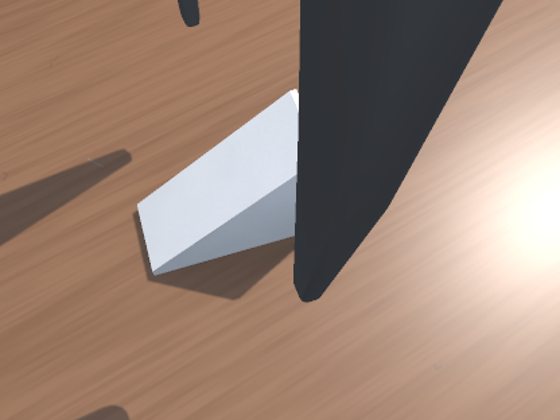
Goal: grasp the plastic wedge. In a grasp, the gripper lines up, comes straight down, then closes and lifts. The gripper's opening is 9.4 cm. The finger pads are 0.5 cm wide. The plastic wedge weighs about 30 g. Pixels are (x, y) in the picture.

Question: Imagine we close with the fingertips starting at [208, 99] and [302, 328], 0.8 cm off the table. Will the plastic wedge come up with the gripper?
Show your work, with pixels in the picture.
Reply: Way in: clear.
The fingers overlap it by 2.3 cm from their tips.
Width at the pads: 2.6 cm
Once gripped, the pads press on it head-on.
Weight: about 30 g
Center of mass: [248, 190], 0.1 cm horizontally from the middle of where it's gripped
The pads can hold that.
Answer: Yes.
